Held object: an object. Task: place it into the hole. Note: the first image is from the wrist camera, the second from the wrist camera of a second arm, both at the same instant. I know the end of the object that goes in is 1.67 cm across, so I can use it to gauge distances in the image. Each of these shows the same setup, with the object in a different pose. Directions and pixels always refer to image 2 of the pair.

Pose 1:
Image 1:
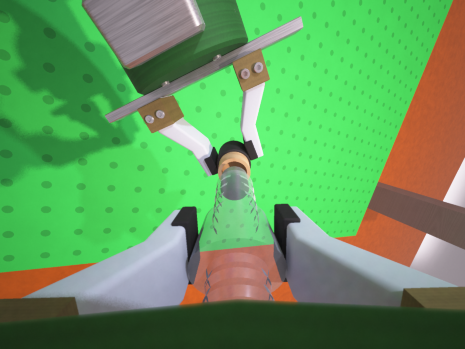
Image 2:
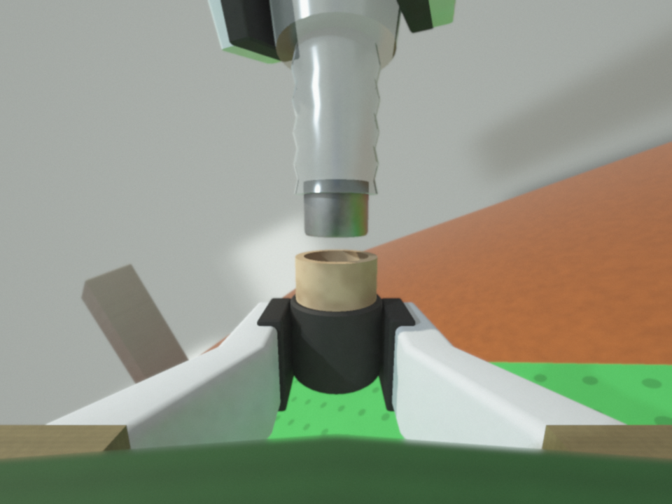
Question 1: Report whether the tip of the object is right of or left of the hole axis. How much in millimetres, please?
0.0 mm
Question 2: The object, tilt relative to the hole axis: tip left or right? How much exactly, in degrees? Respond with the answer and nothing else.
0°
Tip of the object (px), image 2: (336,234)
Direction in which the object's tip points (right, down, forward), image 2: [0.00, 0.99, 0.15]

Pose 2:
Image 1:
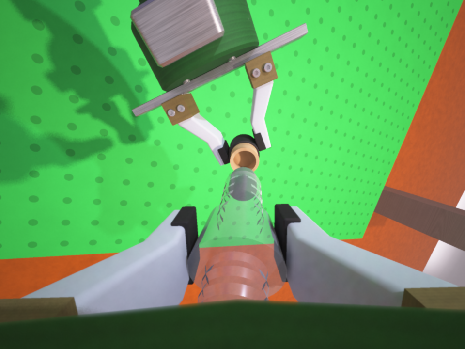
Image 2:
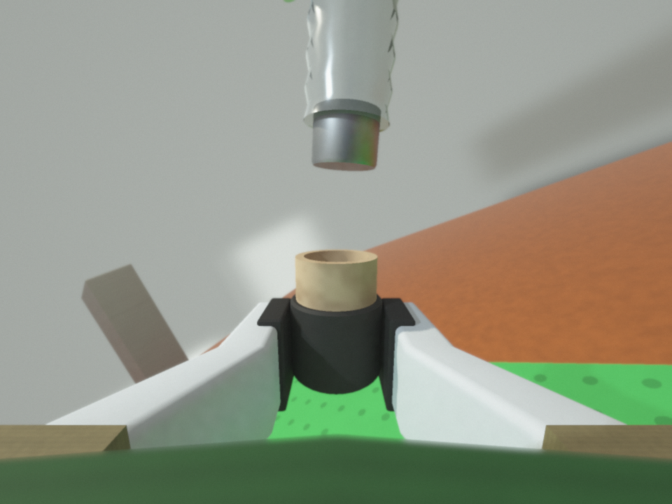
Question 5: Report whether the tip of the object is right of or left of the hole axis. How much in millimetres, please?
Right, 1.9 mm
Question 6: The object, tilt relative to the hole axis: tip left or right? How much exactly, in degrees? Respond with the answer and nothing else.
Left, 3°
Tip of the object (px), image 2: (343,167)
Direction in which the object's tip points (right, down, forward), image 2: [-0.06, 0.98, 0.17]

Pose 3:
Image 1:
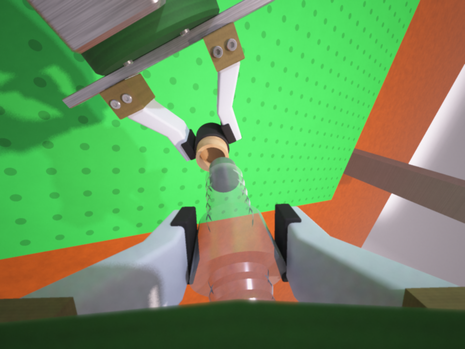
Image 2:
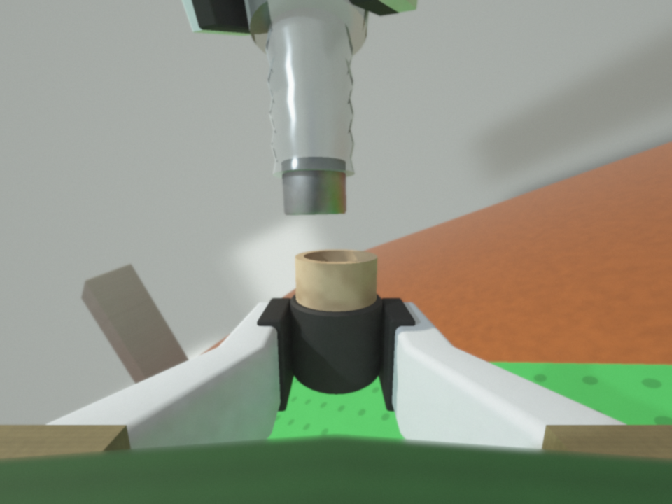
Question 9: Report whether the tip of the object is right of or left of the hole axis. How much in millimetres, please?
Left, 5.5 mm
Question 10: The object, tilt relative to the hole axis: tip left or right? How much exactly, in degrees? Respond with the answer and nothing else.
Right, 1°
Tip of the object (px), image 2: (315,214)
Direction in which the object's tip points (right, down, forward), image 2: [0.02, 0.99, 0.14]
